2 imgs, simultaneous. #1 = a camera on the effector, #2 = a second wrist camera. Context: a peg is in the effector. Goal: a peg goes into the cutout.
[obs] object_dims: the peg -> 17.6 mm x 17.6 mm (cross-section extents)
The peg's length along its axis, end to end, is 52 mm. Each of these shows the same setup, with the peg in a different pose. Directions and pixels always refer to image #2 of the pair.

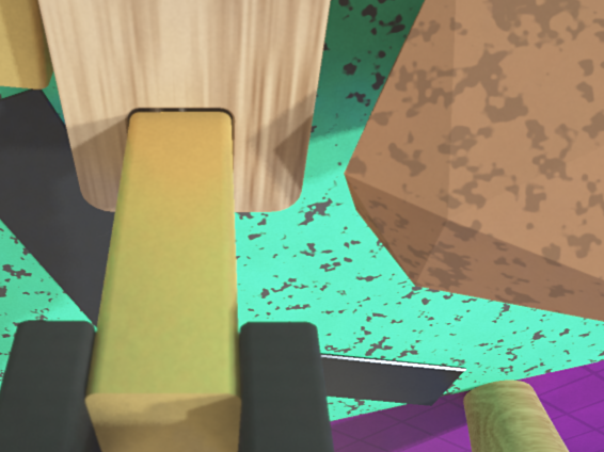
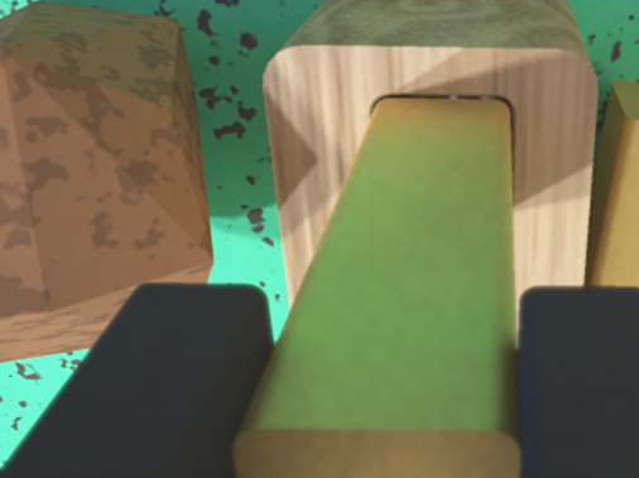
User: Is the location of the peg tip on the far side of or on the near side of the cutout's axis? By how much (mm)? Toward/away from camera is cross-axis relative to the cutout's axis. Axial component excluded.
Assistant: 0 mm
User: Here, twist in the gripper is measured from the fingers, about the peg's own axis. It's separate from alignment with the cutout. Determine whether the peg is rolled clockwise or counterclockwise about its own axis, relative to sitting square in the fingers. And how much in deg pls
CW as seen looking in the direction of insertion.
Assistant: 0.0 degrees
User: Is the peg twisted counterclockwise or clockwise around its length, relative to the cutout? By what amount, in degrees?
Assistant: 0.0 degrees
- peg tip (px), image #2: (443, 159)
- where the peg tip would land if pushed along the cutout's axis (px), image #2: (443, 159)

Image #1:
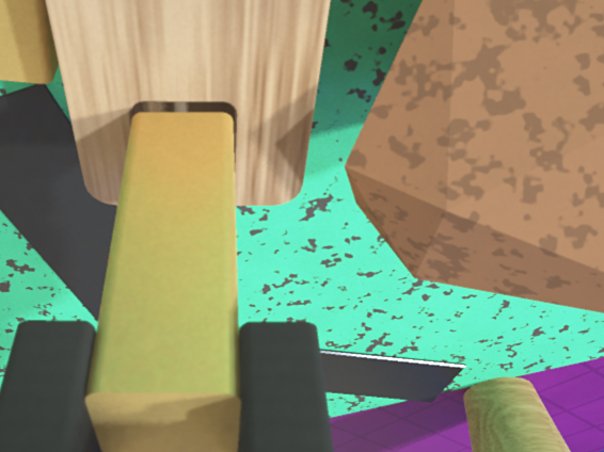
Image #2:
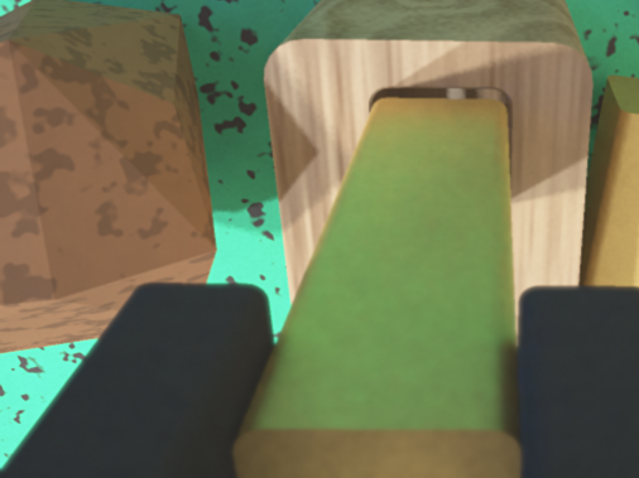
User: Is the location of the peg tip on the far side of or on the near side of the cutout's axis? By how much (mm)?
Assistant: 0 mm
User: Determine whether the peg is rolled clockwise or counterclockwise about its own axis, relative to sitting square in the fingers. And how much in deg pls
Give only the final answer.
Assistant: 0.0 degrees
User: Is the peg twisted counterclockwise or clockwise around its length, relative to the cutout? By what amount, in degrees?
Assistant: 0.0 degrees
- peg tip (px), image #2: (440, 159)
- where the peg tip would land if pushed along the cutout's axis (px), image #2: (441, 151)

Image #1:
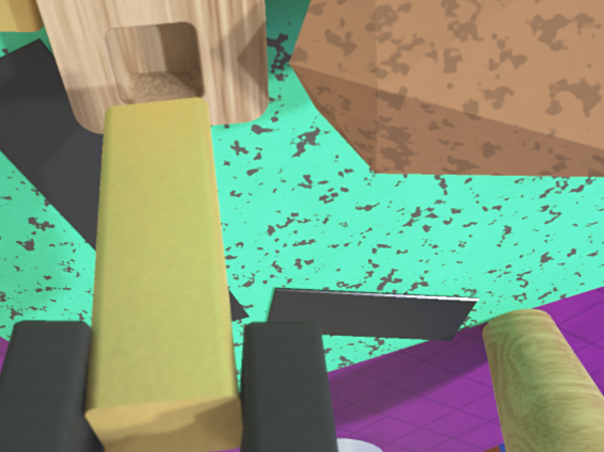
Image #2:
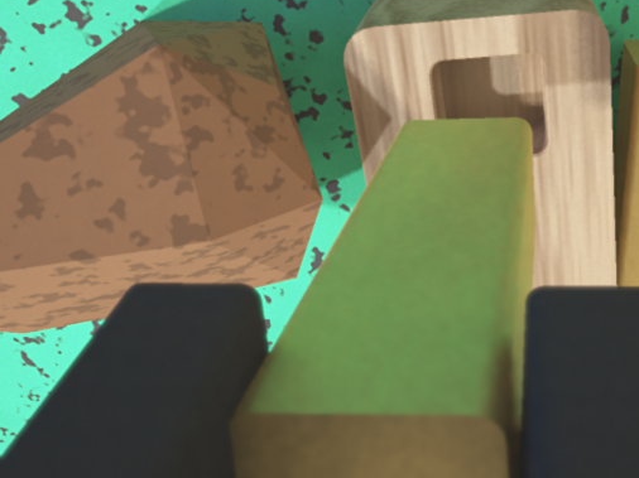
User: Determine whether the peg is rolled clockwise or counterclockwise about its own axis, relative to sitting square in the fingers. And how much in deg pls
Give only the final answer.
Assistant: counterclockwise, 4.0 degrees
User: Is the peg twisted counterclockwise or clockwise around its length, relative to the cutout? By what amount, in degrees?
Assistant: clockwise, 1.8 degrees
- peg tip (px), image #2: (468, 179)
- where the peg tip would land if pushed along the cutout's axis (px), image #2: (473, 109)

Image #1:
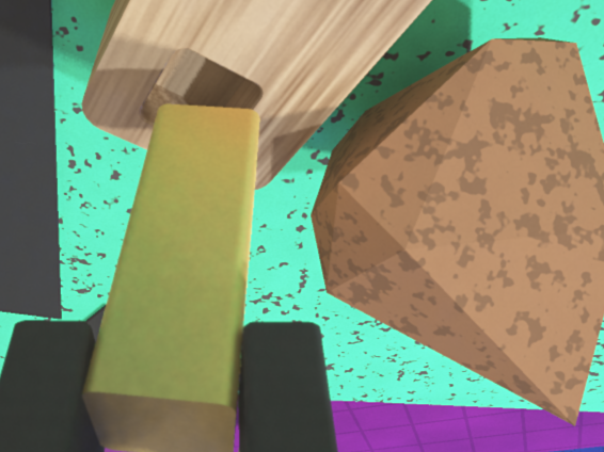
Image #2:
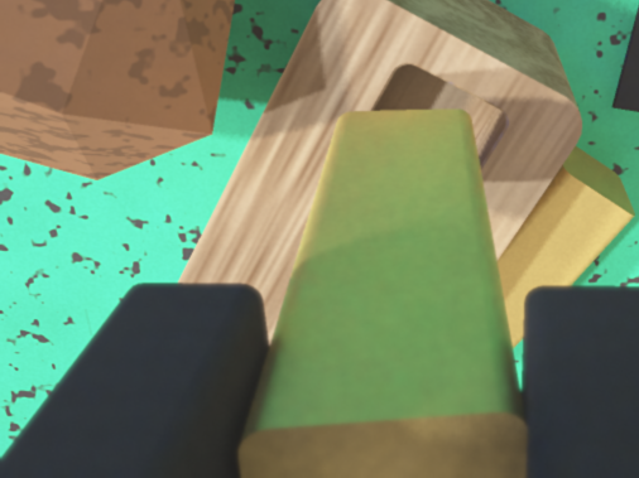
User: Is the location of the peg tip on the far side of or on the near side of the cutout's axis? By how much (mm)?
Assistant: 0 mm
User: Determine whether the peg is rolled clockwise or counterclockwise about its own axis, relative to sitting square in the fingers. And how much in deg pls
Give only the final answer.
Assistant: counterclockwise, 0.1 degrees
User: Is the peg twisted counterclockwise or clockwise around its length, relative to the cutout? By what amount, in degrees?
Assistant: counterclockwise, 29.3 degrees
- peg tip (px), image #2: (406, 171)
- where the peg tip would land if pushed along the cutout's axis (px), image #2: (413, 134)

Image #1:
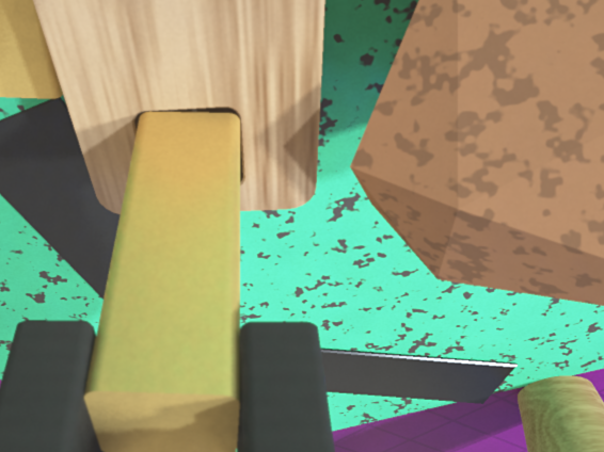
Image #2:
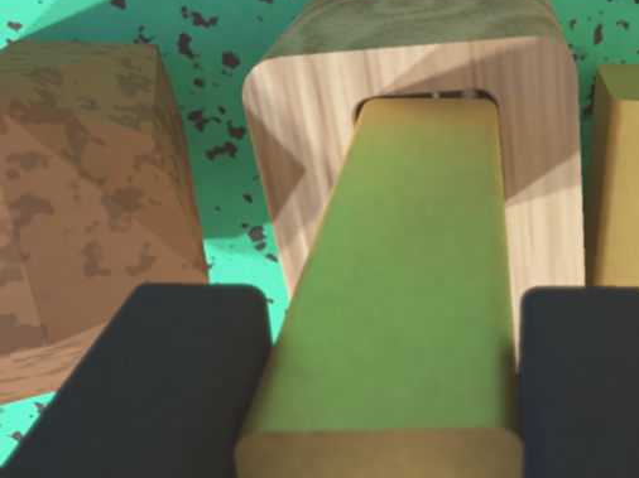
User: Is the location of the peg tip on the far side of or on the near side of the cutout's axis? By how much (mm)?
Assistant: 0 mm
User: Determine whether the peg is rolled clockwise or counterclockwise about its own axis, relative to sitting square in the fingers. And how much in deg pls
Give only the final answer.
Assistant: 0.0 degrees
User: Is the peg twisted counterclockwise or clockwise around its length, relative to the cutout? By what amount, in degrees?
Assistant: clockwise, 5.2 degrees
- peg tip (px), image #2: (431, 159)
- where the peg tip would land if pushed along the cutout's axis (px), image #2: (431, 158)
